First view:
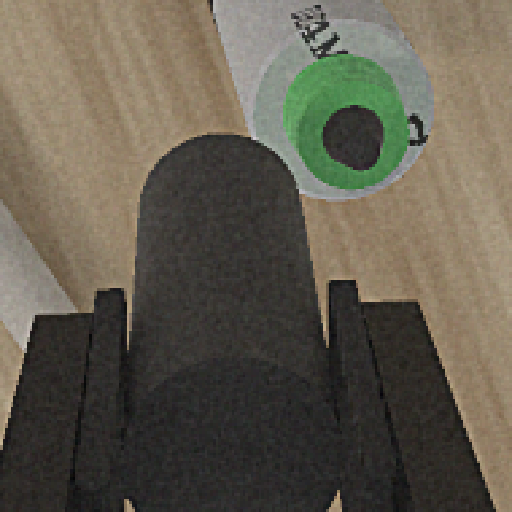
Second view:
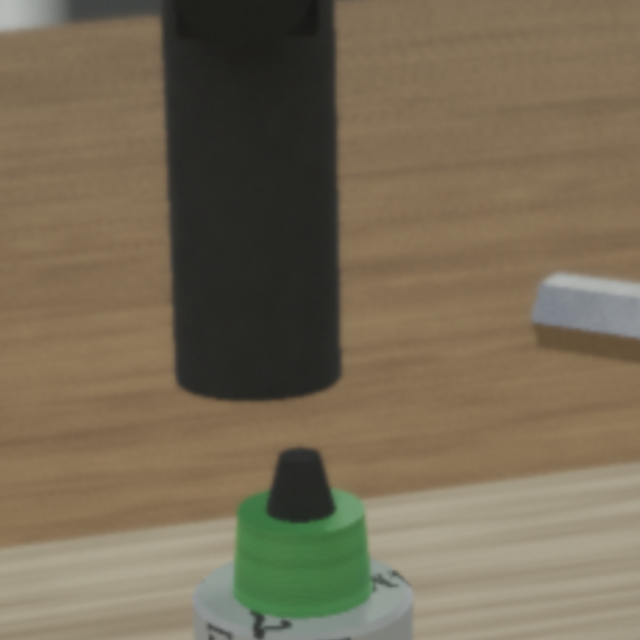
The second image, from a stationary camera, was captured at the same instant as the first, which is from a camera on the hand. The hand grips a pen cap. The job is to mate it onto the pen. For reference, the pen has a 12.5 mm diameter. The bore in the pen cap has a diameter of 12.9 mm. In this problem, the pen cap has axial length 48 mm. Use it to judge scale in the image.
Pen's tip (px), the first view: [361, 152]
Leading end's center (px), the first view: [220, 209]
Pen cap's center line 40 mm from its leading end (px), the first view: [230, 407]
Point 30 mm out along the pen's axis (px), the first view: [419, 273]
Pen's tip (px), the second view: [299, 454]
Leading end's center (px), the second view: [258, 379]
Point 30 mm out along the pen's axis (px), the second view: [292, 114]
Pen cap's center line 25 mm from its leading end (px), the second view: [250, 108]
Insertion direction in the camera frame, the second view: [0.04, 0.93, 0.37]
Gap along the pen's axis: 2.1 mm
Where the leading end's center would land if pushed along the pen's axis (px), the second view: [258, 401]
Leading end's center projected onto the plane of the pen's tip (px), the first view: [218, 201]

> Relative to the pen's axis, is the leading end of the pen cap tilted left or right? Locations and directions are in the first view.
Right

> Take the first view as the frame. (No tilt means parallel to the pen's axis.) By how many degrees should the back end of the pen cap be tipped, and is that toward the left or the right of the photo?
3°, toward the right.
